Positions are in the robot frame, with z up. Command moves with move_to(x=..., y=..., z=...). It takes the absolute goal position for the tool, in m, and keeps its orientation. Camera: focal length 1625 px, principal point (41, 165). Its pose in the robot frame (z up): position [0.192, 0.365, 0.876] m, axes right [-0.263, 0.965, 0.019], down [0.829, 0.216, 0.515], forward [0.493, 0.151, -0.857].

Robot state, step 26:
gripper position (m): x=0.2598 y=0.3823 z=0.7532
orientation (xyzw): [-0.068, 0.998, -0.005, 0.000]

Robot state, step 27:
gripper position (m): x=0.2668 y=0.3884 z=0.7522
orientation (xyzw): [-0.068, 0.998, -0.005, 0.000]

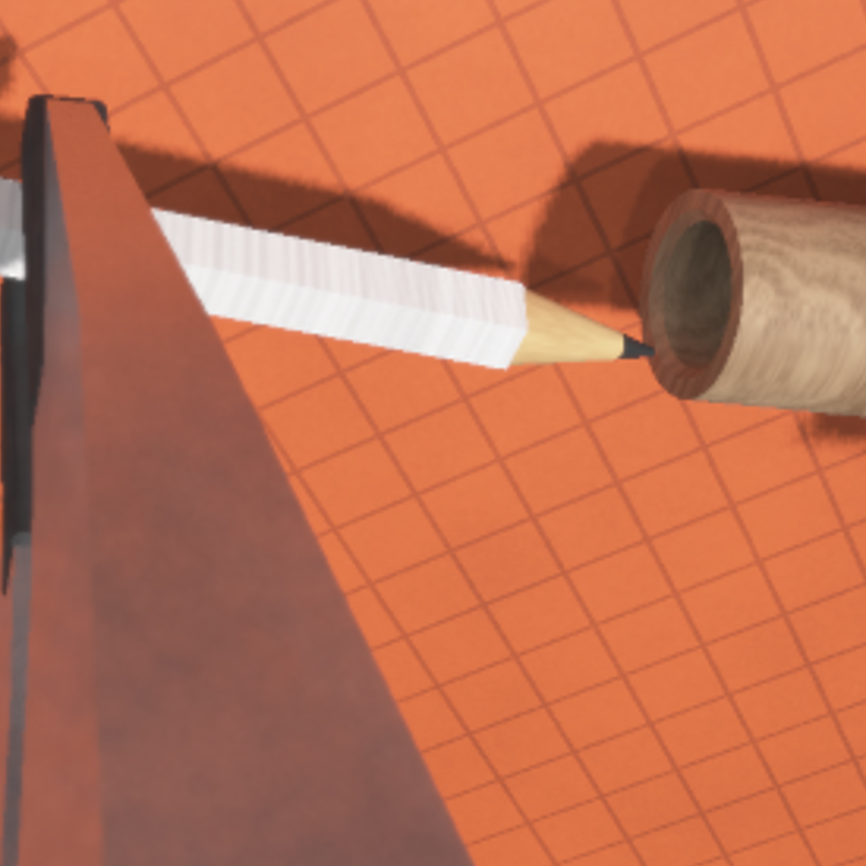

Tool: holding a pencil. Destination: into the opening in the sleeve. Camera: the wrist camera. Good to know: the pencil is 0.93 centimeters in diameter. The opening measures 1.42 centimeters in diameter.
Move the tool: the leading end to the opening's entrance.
move_to(x=0.2608, y=0.3901, z=0.7501)
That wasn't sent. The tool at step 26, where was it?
x=0.2598 y=0.3823 z=0.7532
